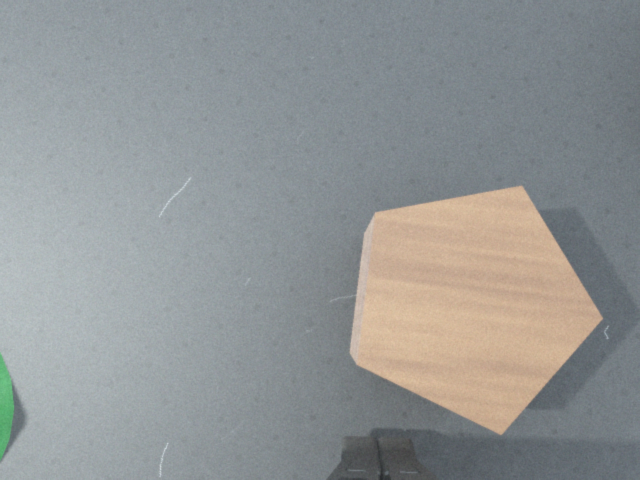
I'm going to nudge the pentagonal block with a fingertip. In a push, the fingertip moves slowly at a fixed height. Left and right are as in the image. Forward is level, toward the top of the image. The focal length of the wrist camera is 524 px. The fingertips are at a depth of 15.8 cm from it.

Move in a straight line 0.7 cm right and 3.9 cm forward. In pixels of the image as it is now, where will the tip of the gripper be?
[396, 328]

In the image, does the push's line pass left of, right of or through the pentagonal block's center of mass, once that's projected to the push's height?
Left of it

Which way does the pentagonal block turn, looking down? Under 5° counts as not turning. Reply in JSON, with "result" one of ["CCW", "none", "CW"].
{"result": "CW"}

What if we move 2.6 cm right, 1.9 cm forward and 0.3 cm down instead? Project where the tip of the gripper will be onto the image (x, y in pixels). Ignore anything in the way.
[458, 391]
